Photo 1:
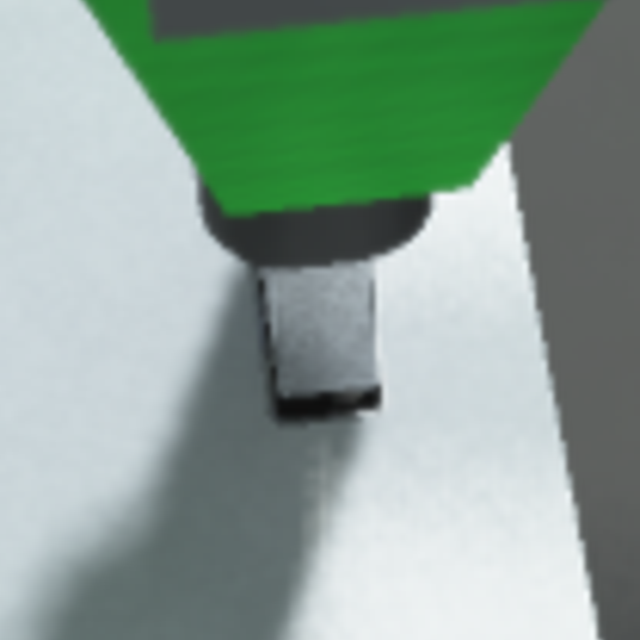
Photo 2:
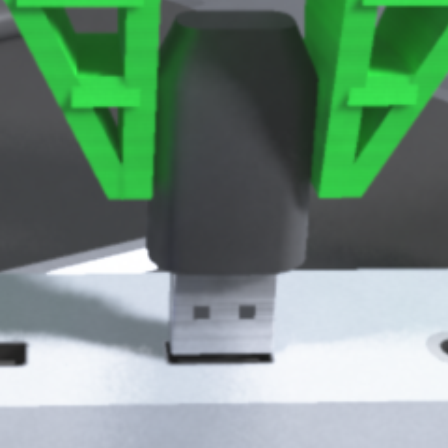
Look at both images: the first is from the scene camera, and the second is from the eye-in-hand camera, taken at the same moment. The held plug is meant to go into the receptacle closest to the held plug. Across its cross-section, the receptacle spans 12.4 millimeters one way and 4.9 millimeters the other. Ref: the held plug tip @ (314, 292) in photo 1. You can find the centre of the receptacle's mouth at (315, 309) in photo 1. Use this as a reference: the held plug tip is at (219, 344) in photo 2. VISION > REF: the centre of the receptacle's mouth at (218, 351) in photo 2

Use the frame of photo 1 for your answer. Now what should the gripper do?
It's lined up and straight, so slide it straight in.
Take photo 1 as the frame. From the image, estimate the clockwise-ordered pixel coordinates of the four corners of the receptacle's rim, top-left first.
(248, 213), (351, 202), (384, 409), (277, 421)
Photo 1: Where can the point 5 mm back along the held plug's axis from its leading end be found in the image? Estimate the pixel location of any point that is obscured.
(310, 221)
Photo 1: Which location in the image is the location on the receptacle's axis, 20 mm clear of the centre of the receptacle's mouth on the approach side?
(298, 9)
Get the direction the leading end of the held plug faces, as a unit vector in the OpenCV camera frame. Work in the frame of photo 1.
[-0.02, 0.62, 0.79]
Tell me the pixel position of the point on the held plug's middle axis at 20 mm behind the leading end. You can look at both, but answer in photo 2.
(227, 191)
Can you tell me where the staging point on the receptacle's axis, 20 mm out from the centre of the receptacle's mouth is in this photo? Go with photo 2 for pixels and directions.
(225, 200)
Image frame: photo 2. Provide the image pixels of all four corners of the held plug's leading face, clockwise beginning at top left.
(167, 334), (266, 333), (273, 354), (171, 355)
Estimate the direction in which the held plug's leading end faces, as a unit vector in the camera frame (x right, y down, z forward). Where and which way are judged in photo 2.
[0.00, 0.94, 0.35]
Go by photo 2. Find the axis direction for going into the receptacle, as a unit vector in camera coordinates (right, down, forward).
[0.00, 0.94, 0.35]
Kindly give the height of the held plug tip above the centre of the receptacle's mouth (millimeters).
1
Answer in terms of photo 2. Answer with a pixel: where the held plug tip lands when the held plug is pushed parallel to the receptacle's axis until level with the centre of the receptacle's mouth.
(219, 351)
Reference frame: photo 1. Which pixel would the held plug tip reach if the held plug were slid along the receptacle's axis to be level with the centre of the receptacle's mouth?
(315, 307)
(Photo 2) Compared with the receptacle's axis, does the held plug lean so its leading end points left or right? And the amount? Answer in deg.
0°
